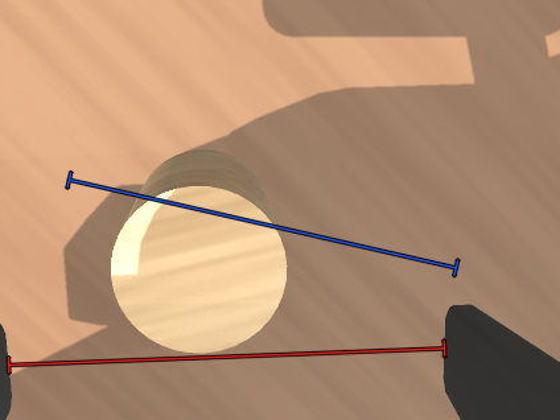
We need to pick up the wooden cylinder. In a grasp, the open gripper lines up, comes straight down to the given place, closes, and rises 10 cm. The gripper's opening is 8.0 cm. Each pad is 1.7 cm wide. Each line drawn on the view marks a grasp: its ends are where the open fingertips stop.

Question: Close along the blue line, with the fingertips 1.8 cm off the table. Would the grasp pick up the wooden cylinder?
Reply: Yes.
